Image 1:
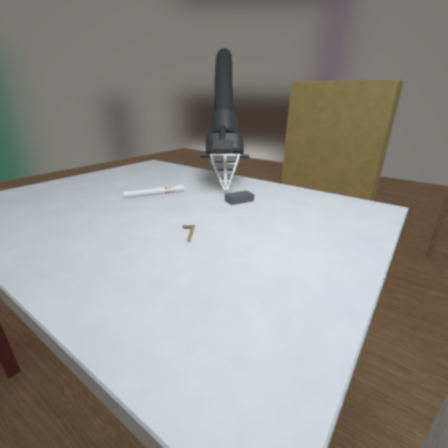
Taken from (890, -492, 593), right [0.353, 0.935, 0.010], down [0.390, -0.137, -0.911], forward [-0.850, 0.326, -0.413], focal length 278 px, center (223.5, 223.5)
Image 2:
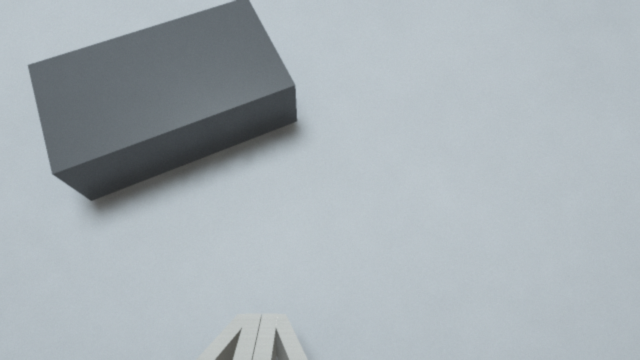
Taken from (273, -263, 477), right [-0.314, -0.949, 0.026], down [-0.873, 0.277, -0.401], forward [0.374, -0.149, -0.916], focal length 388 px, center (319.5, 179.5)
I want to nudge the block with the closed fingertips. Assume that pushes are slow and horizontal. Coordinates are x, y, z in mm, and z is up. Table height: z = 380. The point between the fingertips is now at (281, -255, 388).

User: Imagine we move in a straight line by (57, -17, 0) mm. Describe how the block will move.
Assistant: It slides, and turns counterclockwise by about 15° (seen from above).
